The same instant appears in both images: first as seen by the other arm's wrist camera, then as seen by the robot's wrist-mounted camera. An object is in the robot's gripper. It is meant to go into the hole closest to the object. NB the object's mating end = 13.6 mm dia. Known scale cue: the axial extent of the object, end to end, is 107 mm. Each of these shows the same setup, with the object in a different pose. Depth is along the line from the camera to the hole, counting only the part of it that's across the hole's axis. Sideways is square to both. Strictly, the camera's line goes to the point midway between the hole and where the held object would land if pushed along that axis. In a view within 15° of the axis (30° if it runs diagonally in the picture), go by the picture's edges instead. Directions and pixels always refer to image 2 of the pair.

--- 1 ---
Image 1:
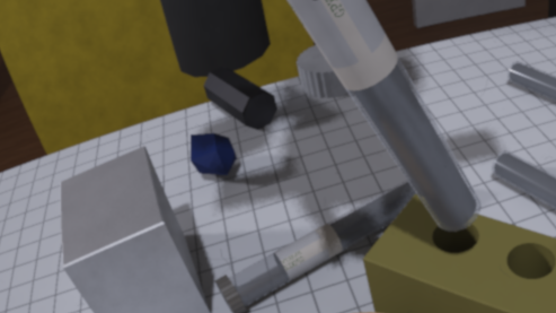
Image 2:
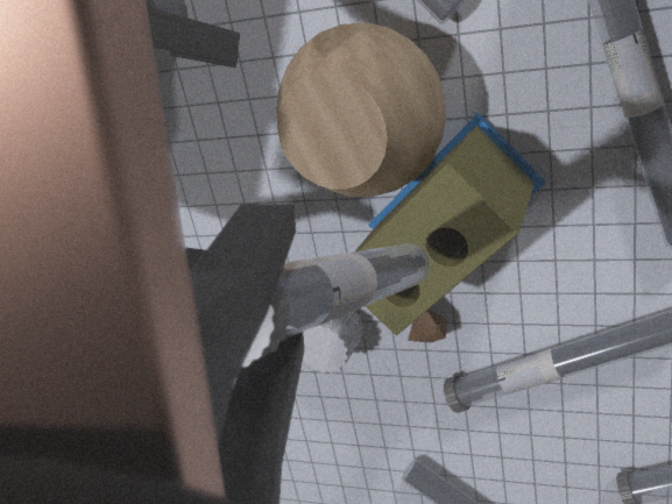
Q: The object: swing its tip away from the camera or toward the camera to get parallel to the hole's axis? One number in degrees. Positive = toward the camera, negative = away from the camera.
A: 19
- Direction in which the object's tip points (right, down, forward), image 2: [0.27, -0.08, 0.96]
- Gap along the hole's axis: 17 mm

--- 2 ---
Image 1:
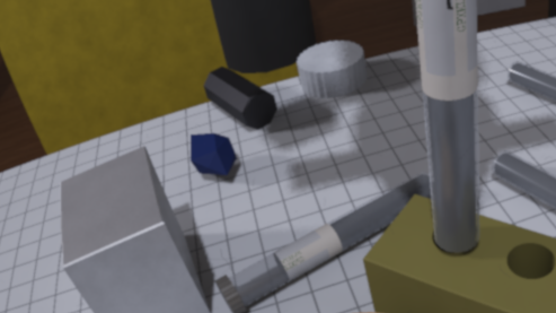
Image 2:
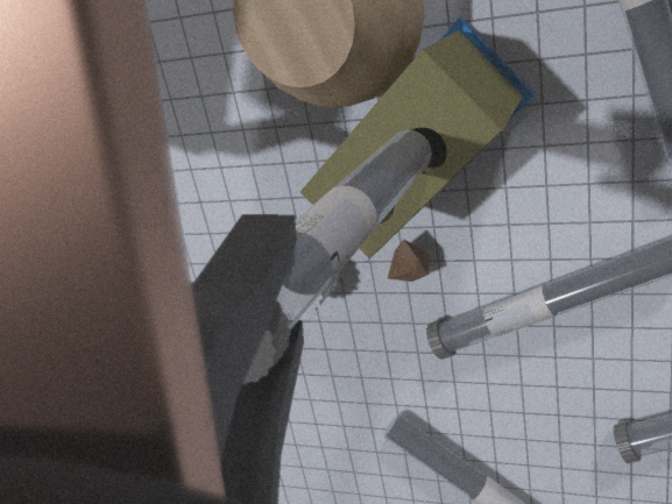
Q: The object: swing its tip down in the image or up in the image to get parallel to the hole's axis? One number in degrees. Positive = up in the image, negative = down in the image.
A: 0
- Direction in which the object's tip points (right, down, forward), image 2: [0.27, -0.43, 0.86]
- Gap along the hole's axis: 2 mm
